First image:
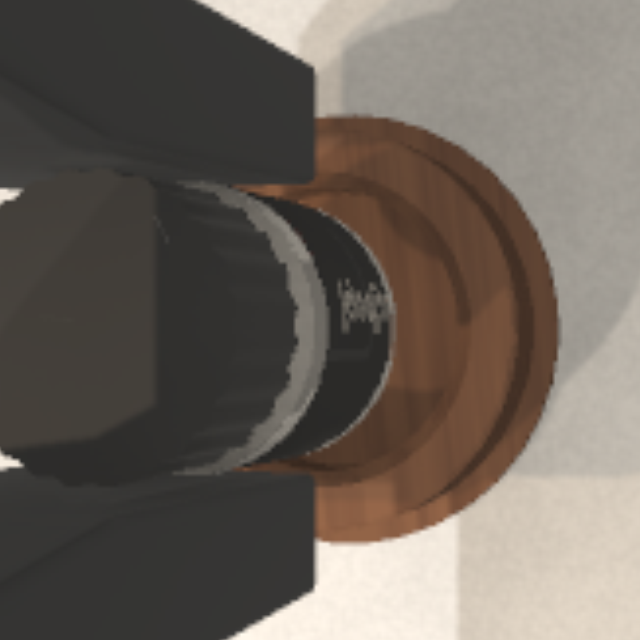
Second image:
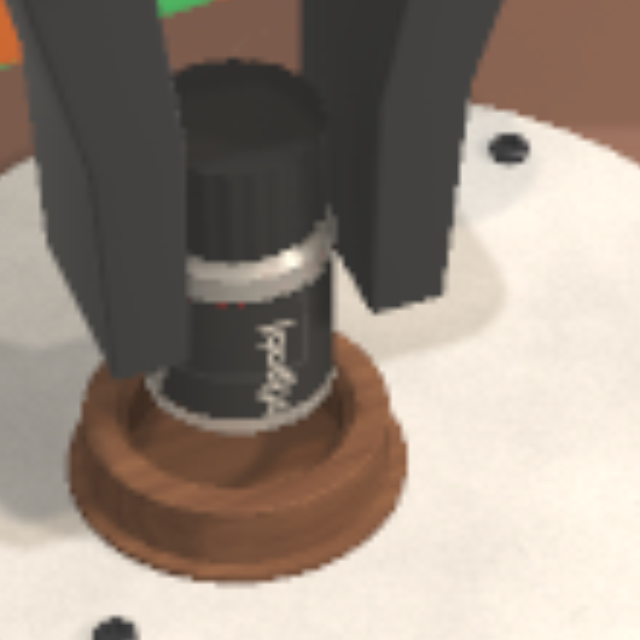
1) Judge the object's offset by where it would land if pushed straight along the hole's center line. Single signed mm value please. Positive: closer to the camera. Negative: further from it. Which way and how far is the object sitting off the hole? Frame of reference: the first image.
-1.6
